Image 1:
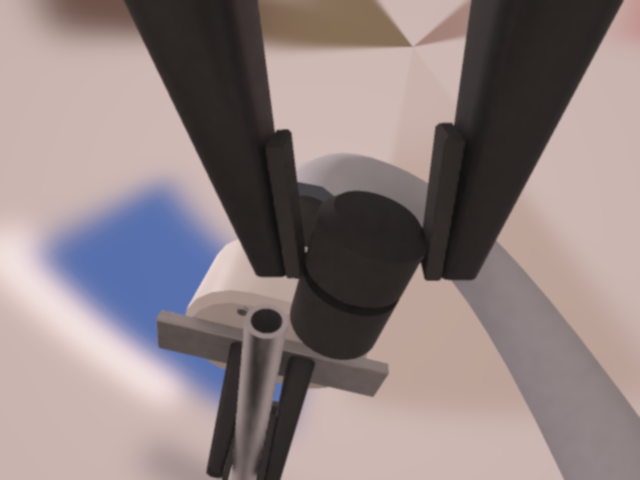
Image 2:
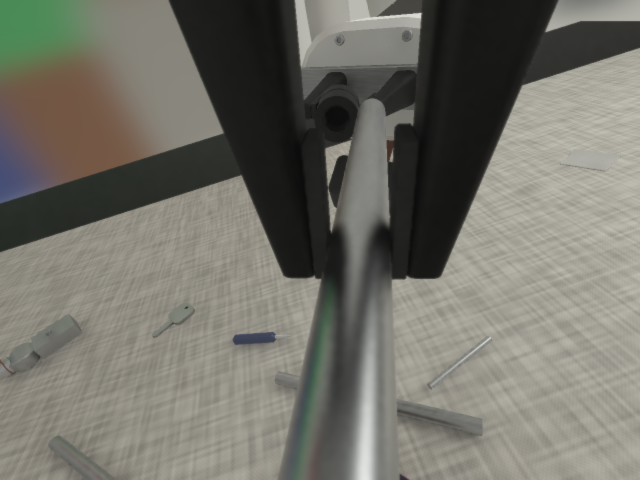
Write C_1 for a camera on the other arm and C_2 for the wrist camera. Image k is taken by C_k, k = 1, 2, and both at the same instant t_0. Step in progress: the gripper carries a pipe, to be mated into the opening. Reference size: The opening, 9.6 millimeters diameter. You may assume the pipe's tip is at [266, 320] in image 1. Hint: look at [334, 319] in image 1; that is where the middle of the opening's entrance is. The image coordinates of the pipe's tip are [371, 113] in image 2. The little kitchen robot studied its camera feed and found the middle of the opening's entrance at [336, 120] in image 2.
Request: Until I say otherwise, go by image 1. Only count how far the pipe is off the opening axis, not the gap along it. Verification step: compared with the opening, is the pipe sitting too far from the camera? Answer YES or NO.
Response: YES

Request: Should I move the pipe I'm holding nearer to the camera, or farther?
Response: I should move it nearer.

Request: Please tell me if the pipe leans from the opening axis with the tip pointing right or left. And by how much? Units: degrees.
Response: Left, 3°

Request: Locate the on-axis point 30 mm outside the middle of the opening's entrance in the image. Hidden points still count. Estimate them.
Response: [301, 399]

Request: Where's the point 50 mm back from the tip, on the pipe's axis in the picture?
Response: [251, 428]

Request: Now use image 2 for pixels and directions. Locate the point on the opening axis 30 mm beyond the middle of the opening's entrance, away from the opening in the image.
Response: [331, 147]

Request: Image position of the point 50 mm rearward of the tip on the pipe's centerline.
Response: [366, 173]

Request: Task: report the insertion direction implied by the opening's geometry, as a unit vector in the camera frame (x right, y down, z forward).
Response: [0.09, -0.57, 0.82]

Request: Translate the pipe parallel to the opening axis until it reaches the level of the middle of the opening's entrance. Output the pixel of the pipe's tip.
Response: [370, 105]

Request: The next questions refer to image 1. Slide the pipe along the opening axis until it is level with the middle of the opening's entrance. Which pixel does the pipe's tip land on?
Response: [274, 286]
